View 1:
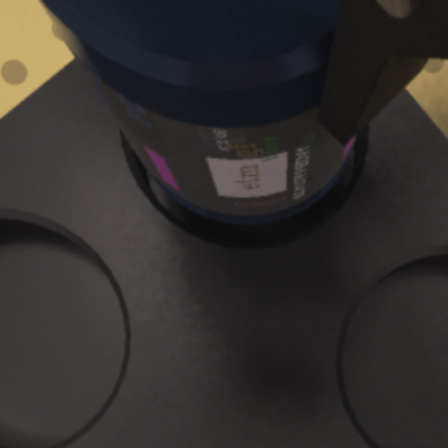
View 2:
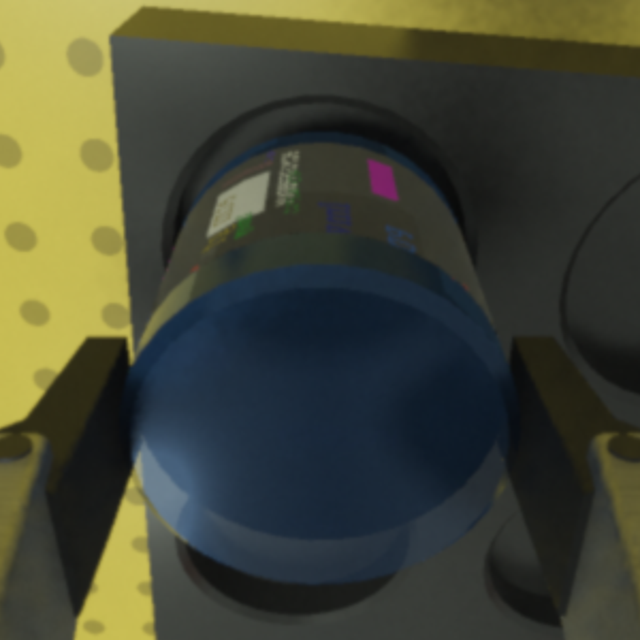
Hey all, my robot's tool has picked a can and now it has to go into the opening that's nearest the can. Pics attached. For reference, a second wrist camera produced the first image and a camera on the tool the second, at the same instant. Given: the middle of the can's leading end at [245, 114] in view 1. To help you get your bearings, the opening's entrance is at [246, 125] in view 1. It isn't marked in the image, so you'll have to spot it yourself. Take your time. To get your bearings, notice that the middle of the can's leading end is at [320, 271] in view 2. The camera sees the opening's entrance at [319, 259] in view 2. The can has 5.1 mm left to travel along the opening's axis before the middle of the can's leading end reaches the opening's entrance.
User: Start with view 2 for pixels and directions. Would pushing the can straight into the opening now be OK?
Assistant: Yes. It's lined up and straight, so push it straight in.
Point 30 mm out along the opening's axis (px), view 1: [235, 41]
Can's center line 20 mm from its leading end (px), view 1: [237, 60]
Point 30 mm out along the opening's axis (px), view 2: [319, 334]
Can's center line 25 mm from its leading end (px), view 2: [320, 336]
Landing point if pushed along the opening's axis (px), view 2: [320, 260]
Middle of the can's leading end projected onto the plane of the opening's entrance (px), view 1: [246, 126]
